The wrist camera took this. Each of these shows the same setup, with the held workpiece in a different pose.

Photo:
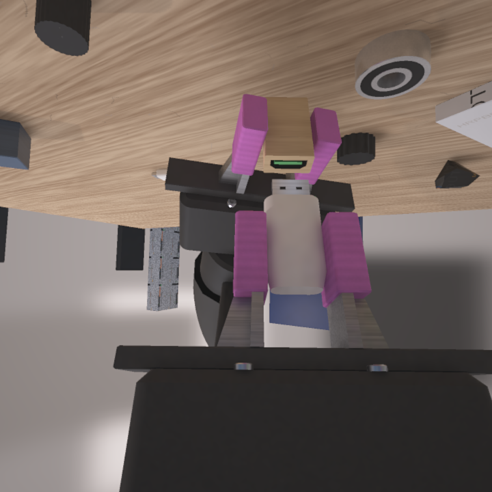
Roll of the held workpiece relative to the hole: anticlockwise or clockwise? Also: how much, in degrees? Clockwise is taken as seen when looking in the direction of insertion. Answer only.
0 deg
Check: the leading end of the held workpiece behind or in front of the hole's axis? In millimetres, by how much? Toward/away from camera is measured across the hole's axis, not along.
0.0 mm
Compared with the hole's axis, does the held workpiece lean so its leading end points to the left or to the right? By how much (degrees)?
0 deg
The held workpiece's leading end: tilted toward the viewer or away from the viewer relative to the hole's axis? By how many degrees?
0 deg
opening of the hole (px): (288, 164)

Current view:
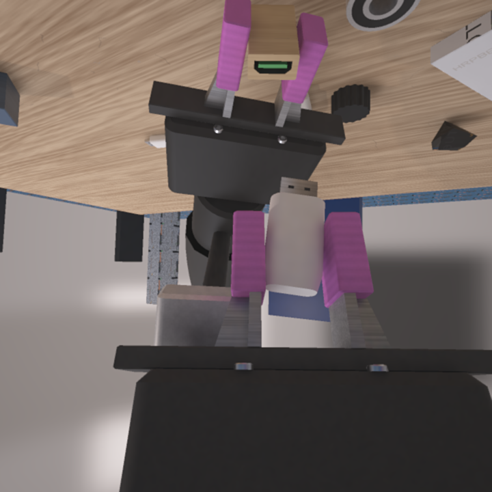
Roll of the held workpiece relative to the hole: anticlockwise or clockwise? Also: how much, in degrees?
clockwise, 3 deg
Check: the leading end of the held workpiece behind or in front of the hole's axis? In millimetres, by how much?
behind, 20.7 mm
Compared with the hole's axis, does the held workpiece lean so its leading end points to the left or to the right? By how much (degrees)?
right, 7 deg
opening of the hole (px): (272, 67)

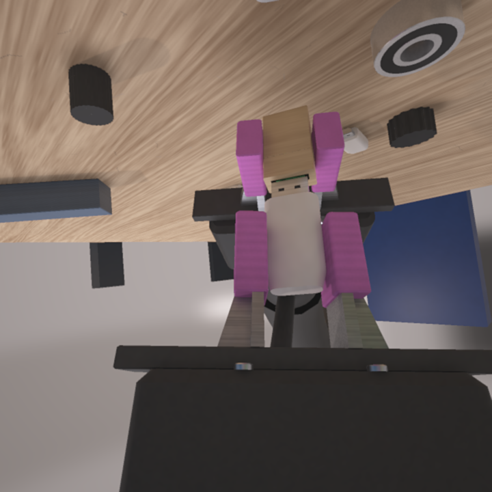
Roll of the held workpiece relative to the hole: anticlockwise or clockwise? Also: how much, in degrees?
0 deg
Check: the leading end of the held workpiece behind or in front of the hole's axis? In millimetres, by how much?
behind, 0.1 mm
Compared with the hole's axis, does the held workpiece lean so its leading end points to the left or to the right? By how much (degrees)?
0 deg
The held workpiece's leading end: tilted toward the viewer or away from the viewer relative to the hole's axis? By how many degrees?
0 deg
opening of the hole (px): (290, 181)

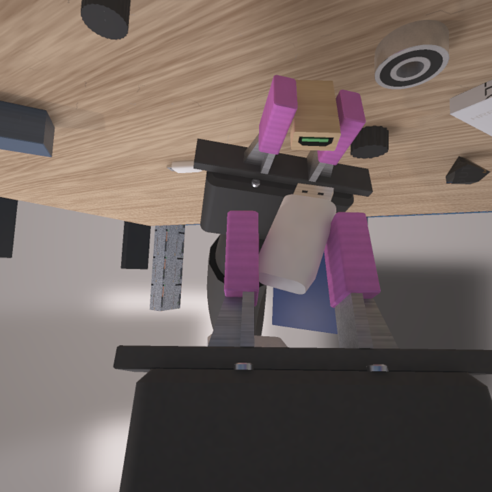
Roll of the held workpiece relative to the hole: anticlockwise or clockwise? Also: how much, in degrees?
anticlockwise, 13 deg
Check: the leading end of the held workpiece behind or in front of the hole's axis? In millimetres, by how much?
behind, 0.5 mm
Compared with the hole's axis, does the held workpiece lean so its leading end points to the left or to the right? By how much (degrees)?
right, 18 deg
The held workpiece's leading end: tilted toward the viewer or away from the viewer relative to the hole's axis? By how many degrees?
away, 11 deg
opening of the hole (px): (315, 141)
